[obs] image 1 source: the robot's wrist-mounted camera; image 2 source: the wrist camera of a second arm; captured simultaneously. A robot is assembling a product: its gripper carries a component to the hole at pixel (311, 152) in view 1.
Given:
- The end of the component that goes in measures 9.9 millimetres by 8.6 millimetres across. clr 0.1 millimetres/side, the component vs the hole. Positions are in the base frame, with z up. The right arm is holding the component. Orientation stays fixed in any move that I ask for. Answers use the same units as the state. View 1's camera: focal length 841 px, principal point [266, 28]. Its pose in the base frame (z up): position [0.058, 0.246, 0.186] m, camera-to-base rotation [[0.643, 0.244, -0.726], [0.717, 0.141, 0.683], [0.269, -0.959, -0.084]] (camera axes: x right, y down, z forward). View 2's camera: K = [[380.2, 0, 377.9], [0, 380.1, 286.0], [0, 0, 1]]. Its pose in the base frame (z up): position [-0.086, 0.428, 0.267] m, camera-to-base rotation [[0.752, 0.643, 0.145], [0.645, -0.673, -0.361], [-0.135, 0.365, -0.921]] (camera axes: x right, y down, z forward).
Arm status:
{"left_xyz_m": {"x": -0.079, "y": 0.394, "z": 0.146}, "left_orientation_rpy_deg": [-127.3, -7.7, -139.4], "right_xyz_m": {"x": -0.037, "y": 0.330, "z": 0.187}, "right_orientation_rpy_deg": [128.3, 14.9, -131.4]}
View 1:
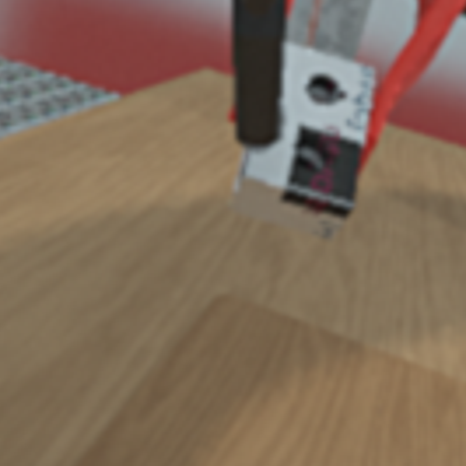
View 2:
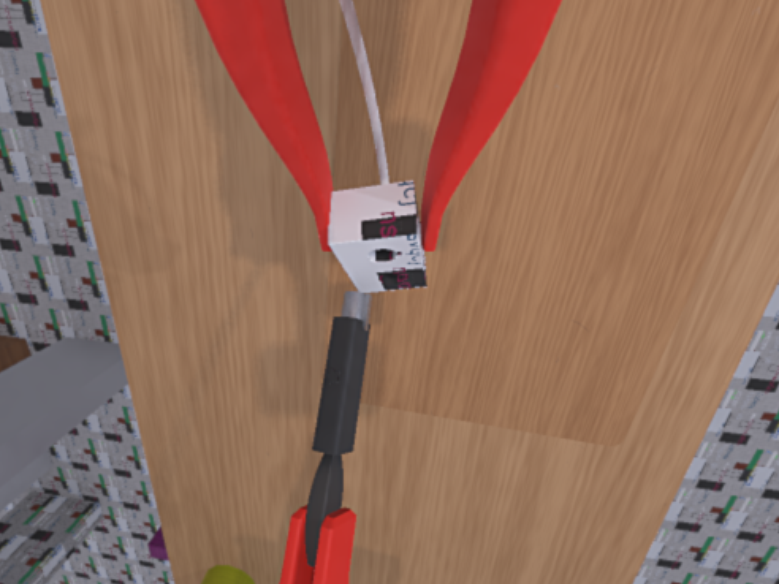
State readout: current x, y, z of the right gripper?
{"x": -0.037, "y": 0.330, "z": 0.187}
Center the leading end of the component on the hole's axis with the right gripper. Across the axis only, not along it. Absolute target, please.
{"x": -0.030, "y": 0.341, "z": 0.188}
